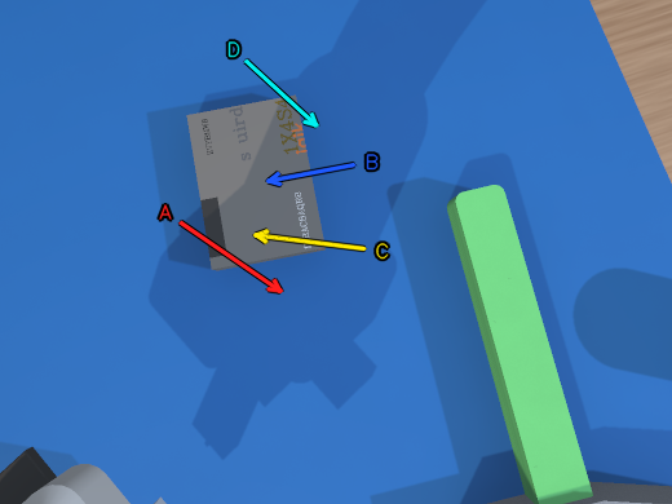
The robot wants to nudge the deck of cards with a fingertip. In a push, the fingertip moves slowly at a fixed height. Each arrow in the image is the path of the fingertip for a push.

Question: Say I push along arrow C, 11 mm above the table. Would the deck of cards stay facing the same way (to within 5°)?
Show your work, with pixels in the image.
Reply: The push goes from (364, 248) to (256, 235).
In the image, it goes mostly left.
The center of mass is at (256, 183).
The push's line passes below the center of mass.
Pushing left, below the center of mass, turns it clockwise.
Answer: No
